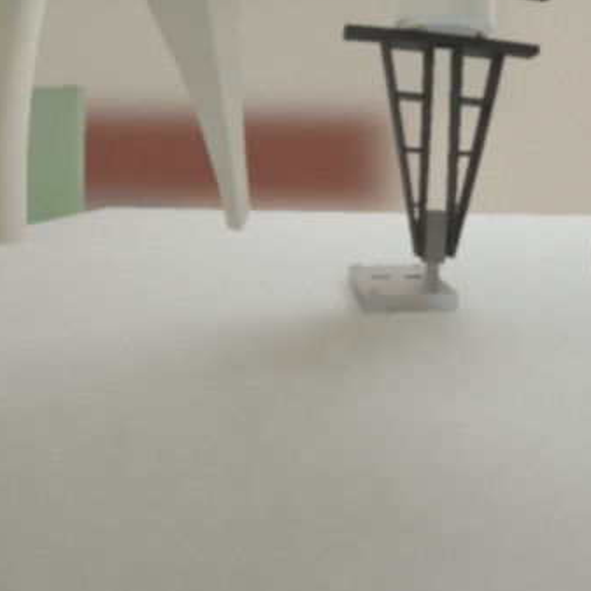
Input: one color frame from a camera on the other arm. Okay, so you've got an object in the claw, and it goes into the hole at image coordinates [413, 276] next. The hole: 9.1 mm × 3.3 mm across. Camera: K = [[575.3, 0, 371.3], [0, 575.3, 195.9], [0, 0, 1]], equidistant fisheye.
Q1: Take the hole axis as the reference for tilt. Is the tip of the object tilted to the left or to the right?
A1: The tip is tilted to the left.
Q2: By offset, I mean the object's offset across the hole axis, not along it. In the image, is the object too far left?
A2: No
